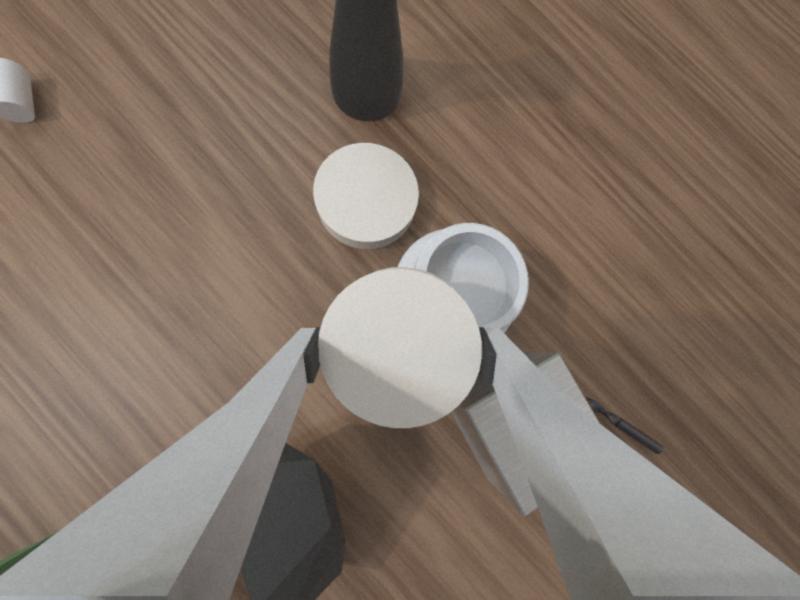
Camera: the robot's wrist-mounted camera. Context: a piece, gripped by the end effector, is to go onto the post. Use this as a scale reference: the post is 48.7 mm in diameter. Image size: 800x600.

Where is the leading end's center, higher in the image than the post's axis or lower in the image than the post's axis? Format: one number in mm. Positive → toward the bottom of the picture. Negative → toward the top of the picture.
26
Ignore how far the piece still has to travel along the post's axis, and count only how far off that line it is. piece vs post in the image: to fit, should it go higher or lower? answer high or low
high
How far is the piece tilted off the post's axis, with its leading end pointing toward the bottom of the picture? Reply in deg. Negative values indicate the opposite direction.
-17
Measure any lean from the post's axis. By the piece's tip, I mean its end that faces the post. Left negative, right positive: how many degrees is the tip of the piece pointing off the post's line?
9°
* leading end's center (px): (401, 340)
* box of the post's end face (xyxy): [418, 224, 527, 333]
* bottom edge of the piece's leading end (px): (402, 410)
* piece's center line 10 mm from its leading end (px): (399, 348)
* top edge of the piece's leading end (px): (399, 267)
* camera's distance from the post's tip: 14.9 cm
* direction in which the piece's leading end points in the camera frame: [0.06, -0.14, 0.99]
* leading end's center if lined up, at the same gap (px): (481, 272)
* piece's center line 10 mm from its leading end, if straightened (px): (404, 339)
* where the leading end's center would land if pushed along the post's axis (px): (398, 341)
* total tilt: 19°
